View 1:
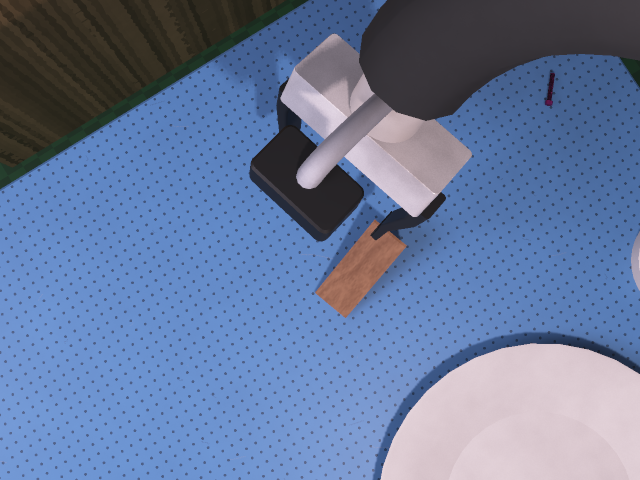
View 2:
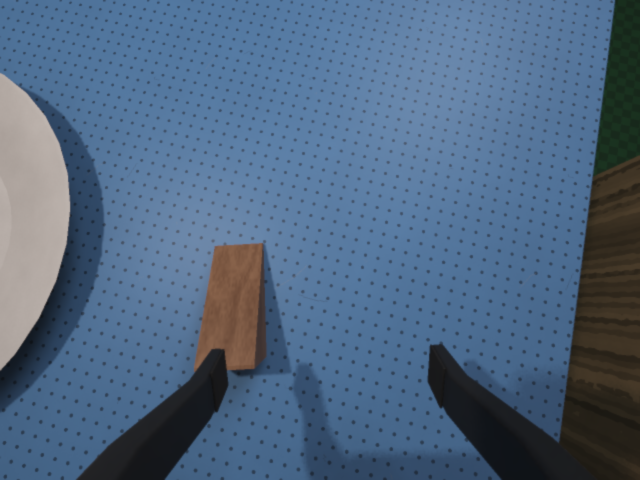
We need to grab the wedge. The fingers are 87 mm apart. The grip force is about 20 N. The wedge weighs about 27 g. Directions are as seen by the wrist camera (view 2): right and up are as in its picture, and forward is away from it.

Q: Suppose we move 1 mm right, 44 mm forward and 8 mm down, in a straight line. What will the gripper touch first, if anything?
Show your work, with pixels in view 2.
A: Path of the gripper's tip: (327, 365) to (326, 349)
Height above the table: 66 mm to 21 mm
After 28 mm, a finger hits the wedge at (232, 369).
Answer: The wedge
